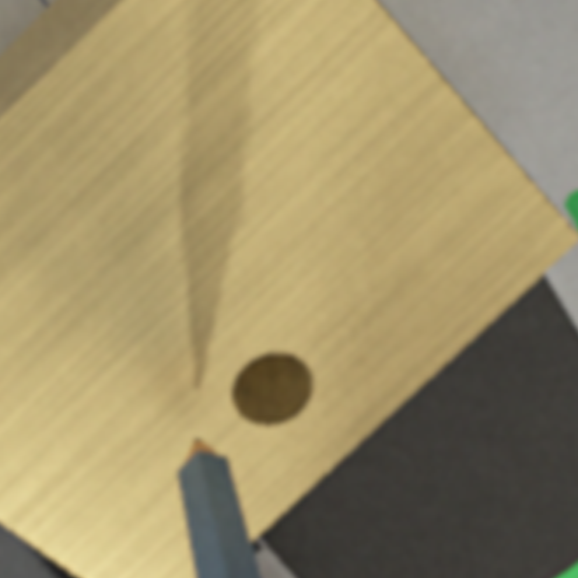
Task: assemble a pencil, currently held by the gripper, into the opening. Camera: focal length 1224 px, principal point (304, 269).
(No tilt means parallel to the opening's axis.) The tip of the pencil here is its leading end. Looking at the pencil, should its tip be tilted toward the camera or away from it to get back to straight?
toward
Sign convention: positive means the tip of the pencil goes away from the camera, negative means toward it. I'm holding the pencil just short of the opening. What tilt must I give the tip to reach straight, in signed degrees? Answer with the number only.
-8
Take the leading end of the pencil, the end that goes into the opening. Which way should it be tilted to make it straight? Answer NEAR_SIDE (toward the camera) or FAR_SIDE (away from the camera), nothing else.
NEAR_SIDE
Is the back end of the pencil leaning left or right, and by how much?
Left, 2°
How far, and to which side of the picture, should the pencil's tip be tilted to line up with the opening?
2° to the left
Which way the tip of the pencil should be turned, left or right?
It should be turned to the left.
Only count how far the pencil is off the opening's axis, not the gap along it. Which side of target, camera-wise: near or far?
Far.
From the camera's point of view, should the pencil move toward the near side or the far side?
Toward the near side.
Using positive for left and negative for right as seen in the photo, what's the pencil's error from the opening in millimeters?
+13.6 mm
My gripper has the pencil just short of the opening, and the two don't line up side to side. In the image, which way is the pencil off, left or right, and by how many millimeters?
Left, 13.6 mm
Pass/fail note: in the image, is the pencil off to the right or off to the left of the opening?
Off to the left
